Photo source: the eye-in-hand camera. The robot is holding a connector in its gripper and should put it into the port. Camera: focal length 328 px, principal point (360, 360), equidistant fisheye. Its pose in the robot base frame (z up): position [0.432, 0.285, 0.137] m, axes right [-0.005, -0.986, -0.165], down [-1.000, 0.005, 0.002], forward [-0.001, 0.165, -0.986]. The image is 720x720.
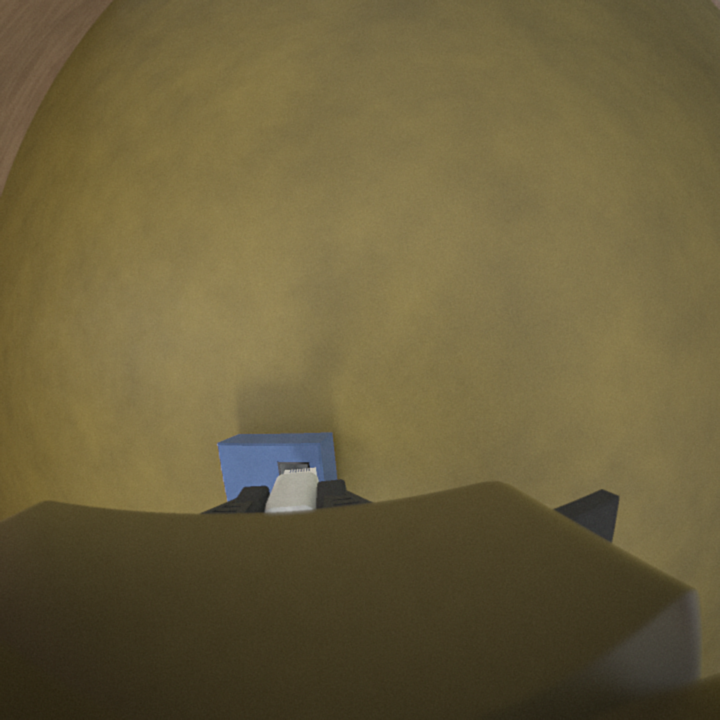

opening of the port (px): (294, 472)
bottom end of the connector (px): (301, 477)
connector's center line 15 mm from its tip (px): (298, 491)
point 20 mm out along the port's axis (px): (274, 490)
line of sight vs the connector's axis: 19°
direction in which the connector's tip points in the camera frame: [-0.11, 0.03, 0.99]
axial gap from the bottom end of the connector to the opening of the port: 6.3 mm
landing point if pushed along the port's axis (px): (306, 471)
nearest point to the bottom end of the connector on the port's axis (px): (288, 477)
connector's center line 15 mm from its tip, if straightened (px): (286, 491)
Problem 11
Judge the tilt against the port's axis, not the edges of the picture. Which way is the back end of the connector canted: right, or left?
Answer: It's canted right.
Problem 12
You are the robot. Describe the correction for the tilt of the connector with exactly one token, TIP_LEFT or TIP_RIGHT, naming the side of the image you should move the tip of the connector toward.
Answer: TIP_RIGHT
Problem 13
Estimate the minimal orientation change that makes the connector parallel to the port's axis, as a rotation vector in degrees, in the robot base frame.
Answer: [-16, -2, 0]
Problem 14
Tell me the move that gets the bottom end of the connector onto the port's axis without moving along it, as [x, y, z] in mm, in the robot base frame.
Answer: [-0.7, 5.3, 0.0]
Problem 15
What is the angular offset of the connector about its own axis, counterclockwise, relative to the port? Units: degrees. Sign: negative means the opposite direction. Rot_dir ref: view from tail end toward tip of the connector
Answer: 0
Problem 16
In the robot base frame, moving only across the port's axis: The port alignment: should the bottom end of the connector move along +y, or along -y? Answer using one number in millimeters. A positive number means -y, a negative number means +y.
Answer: -5.3
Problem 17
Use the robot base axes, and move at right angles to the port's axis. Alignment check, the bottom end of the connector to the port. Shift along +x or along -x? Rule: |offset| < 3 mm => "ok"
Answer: ok
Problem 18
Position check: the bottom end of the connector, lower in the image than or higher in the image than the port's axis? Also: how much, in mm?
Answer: 0.8 mm higher
